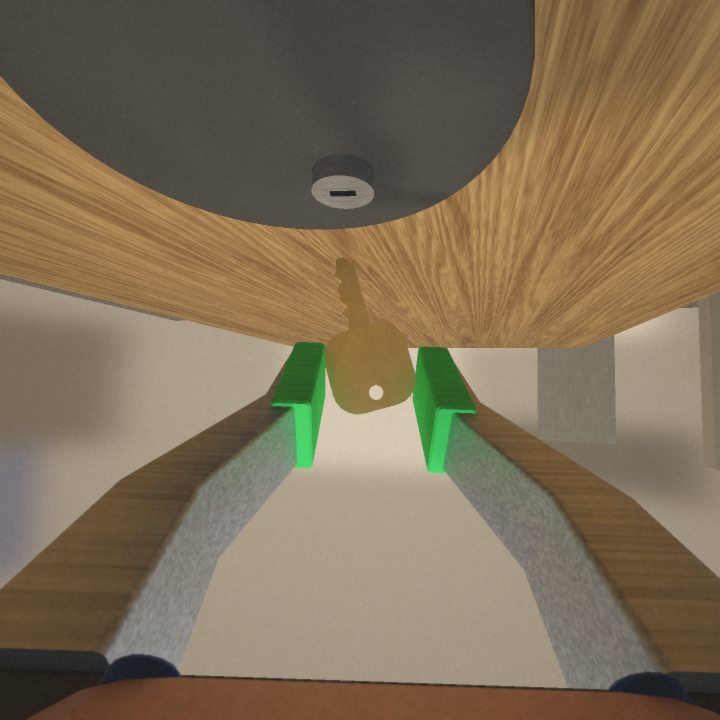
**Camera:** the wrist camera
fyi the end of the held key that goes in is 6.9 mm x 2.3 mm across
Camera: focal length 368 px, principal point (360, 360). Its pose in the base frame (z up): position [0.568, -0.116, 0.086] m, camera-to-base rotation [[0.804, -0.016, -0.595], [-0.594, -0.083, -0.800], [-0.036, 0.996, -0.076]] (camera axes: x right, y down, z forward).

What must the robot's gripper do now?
Tilt the held key's tail end 17° to the left and 3° away from the viewer, pivoting on its tip. Twist it 7° anticlockwise, as seen from its tail end. Then push it straight in.
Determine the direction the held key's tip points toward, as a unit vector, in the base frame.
[-0.26, 0.15, -0.95]
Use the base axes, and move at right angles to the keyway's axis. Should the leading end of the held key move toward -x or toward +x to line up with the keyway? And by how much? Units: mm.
+x, 0.1 mm
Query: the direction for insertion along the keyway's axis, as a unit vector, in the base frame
[0.00, 0.00, -1.00]
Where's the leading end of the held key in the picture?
(339, 259)
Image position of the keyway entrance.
(342, 193)
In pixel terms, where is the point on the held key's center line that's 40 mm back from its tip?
(376, 395)
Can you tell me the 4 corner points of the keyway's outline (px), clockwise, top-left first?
(328, 191), (355, 190), (356, 195), (330, 196)
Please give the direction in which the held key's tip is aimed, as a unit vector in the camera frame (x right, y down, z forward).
[-0.26, -0.96, 0.10]
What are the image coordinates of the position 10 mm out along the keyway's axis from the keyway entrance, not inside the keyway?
(341, 226)
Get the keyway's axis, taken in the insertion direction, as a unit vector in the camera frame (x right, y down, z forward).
[0.04, -1.00, 0.08]
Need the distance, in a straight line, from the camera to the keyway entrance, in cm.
11.7 cm
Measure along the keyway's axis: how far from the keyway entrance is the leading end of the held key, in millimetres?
19.7 mm
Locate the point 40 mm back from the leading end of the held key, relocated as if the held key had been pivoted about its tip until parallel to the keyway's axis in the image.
(333, 400)
